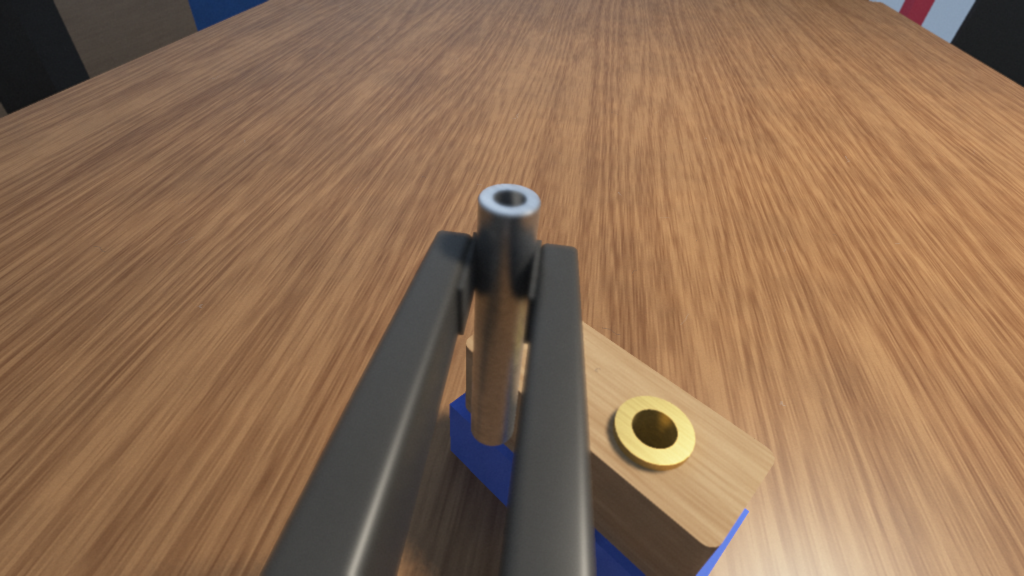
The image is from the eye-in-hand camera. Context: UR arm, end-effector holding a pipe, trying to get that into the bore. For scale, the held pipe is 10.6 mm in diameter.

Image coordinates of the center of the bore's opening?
x=654, y=428

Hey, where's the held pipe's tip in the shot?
x=492, y=427

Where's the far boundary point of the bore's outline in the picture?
x=656, y=410

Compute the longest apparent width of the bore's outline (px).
49

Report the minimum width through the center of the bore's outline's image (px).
36

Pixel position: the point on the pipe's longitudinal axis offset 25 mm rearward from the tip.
x=497, y=357

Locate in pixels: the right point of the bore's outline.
x=677, y=435

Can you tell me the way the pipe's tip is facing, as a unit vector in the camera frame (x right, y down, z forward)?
[-0.07, 0.77, 0.63]

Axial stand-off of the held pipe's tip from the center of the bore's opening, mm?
2 mm

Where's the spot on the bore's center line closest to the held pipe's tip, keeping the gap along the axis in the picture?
x=656, y=424

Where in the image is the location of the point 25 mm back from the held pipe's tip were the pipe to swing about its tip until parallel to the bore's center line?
x=496, y=360

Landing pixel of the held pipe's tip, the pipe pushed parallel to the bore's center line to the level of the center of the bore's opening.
x=491, y=431

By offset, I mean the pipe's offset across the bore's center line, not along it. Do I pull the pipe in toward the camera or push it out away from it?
Push it out away from the camera, 15 mm.

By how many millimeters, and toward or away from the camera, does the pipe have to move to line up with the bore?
15 mm away from the camera.

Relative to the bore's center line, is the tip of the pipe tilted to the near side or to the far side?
near side

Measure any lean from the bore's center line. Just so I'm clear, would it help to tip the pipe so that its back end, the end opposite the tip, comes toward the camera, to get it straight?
Yes

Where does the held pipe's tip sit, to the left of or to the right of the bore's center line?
left

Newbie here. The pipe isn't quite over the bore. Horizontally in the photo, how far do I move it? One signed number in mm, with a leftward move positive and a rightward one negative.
-39 mm
